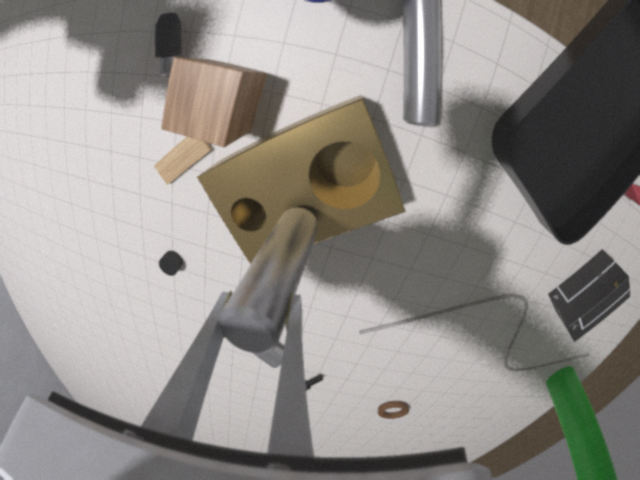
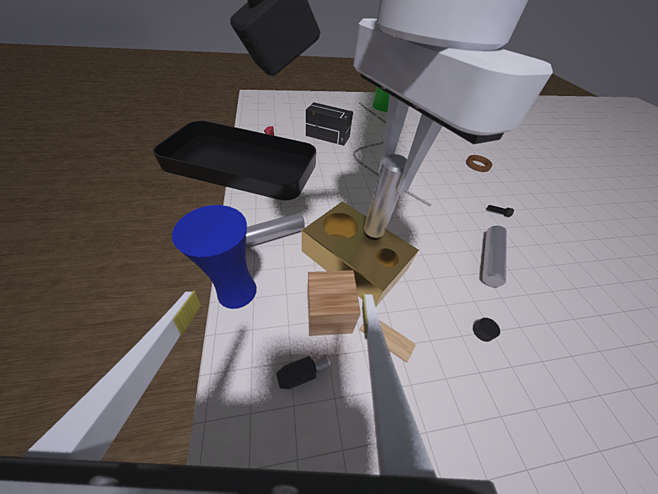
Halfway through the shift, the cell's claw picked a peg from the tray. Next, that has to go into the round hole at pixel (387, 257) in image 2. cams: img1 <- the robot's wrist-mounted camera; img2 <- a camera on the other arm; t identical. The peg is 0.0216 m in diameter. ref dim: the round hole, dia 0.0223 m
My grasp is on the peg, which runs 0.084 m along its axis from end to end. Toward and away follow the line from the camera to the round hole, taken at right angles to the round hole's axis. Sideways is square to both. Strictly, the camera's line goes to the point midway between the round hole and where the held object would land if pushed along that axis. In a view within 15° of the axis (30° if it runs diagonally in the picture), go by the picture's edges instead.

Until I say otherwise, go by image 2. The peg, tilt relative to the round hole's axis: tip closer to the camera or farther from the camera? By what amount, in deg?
4° farther
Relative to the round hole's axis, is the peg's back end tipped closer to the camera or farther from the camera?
closer
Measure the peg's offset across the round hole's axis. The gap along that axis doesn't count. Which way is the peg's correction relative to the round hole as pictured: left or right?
Right
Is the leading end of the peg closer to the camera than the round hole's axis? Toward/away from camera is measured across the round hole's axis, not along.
no
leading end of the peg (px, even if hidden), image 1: [299, 224]
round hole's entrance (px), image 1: [248, 215]
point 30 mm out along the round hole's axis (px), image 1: [230, 241]
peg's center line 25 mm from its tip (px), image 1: [288, 246]
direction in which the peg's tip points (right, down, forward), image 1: [0.15, -0.47, 0.87]
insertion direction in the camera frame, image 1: [0.09, -0.51, 0.86]
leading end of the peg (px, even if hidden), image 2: [374, 230]
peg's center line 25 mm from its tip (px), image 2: [379, 213]
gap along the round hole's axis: 6.0 mm
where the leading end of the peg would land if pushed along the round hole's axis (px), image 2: [372, 234]
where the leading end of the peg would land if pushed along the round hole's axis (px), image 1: [301, 219]
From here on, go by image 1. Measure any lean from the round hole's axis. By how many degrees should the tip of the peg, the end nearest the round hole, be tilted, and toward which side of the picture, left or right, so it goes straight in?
4° to the left
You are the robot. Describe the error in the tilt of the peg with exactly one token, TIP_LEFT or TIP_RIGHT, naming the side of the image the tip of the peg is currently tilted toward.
TIP_RIGHT
